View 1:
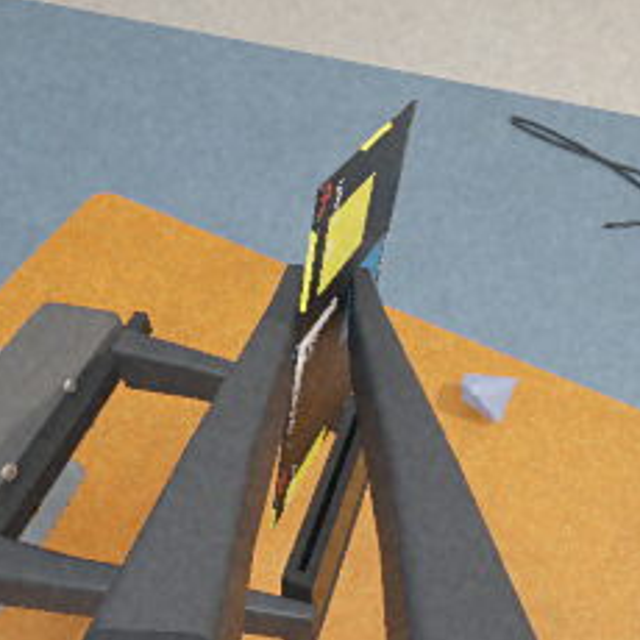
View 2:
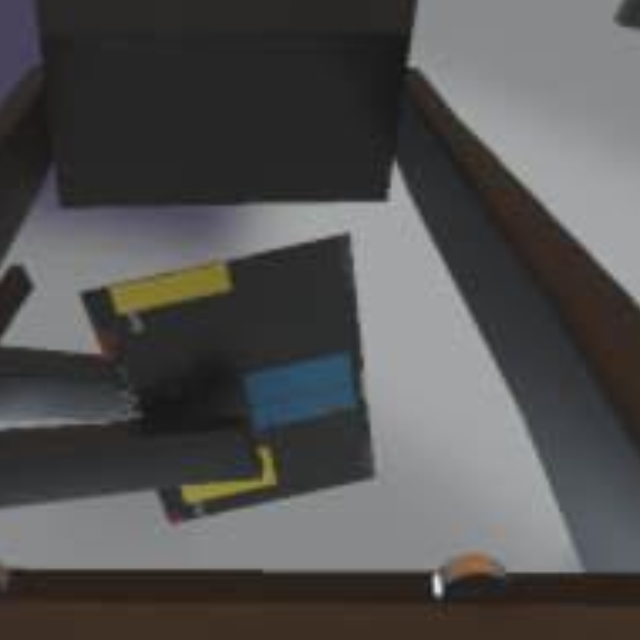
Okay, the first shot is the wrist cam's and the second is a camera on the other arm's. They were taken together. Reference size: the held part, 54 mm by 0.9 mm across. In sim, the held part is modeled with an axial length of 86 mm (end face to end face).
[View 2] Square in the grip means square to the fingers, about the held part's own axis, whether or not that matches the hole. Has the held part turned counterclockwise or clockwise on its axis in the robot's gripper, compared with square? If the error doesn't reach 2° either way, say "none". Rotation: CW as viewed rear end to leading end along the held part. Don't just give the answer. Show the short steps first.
Across its leading end, its midline runs from [86, 291] to [343, 234]
Square in the fingers, that would run from [94, 257] to [346, 269]
So it's rolled about 21° clockwise
Answer: Clockwise
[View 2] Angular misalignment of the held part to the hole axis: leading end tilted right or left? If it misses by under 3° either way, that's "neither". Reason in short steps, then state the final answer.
Leading end at [215, 263]
50 mm back along its center line: [252, 416]
If it were straight, that would be at [214, 430]
The difference has a component of 38.3 px right
At about 4.36 px/mm, that's 38.3 / 4.36 = 8.8 mm
Its rear end leans asin(8.8 / 50) = 10° that way, so its leading end points left
Answer: Left
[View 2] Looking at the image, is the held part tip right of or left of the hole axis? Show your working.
Leading end at [215, 263], hole at [224, 193]
Gap along the axis ≈ 13.1 mm
Pushed straight in, it lands at [215, 209]
Its miss has a component of 8.9 px left
Scale that way ≈ 5.29 px/mm
Offset = 8.9 / 5.29 = 1.7 mm
Answer: Left
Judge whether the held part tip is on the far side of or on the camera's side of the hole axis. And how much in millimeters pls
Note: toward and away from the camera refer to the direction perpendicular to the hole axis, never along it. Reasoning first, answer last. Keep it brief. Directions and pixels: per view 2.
View 2: leading end at [215, 263], hole at [224, 193]
View 1: leading end at [317, 450], hole at [335, 476]
Let g be the gap along the axis, d the offset away from view 2's camera, and s the offset to the right in view 2
s ≈ -1.7 mm
In view 2 it looks 13.5 mm out along the axis: 0.81 g - 0.59 d = 13.5
In view 1 it looks -5.3 mm across the axis (right is positive): 0.98 d + 0.2 s = -5.3
Solving: g = 13.0 mm, d = -5.1 mm
Answer: Camera's side, 5.1 mm
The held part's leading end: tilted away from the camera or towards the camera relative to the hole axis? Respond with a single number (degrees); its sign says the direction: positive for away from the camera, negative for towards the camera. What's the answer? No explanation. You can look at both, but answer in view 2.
-4
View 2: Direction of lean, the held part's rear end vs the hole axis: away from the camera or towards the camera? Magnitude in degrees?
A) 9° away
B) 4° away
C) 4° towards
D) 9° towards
B
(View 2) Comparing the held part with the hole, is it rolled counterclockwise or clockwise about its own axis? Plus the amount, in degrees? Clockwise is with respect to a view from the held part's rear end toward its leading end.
Clockwise, 5°
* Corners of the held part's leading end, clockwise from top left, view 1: [349, 391], [352, 392], [275, 526], [272, 524]
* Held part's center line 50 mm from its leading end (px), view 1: [346, 294]
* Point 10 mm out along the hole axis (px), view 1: [336, 456]
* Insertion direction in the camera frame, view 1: [-0.03, 0.72, 0.69]
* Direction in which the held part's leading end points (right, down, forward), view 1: [-0.14, 0.81, 0.57]
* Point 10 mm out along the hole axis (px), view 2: [223, 234]
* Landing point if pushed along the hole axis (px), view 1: [316, 477]
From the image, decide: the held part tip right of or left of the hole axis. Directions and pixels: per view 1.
Left
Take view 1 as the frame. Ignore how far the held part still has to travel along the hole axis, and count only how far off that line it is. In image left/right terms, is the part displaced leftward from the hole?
Yes
